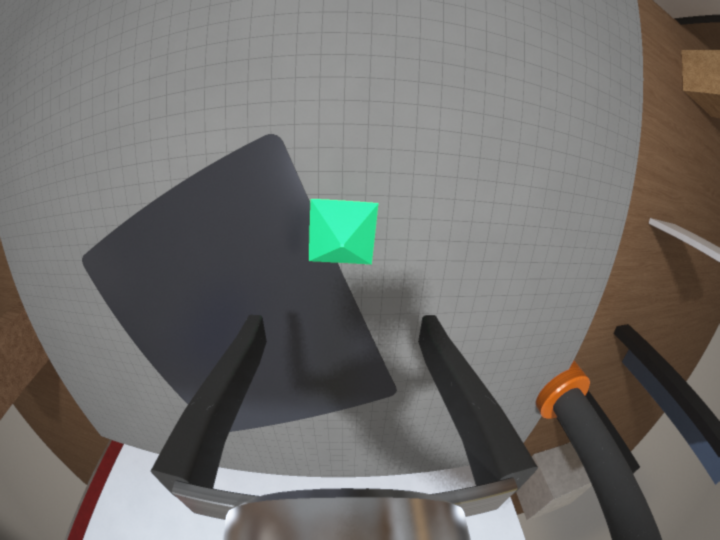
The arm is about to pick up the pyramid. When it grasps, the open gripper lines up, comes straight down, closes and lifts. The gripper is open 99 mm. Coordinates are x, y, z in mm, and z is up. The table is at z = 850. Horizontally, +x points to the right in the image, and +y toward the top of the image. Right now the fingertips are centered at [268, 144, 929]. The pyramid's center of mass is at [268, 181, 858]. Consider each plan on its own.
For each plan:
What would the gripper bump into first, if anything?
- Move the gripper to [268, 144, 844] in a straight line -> The table
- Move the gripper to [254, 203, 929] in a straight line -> Nothing
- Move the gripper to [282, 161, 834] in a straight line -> The table
